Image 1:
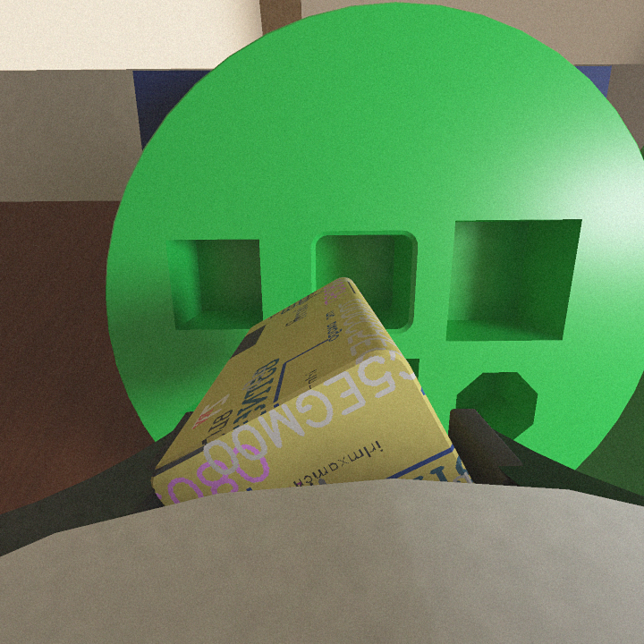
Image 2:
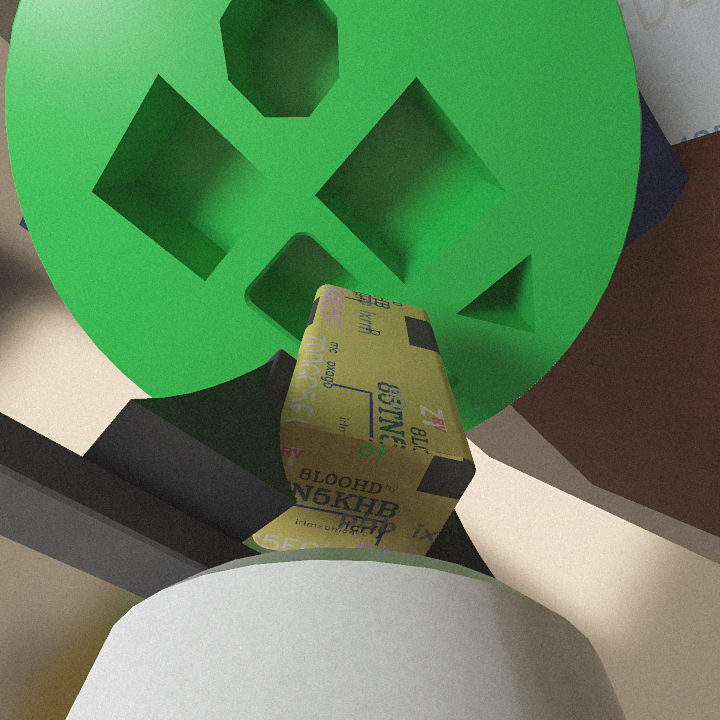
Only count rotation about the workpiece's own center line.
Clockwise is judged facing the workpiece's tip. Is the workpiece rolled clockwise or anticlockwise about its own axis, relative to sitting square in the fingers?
clockwise

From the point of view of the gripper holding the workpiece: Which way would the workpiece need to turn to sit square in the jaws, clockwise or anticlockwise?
clockwise
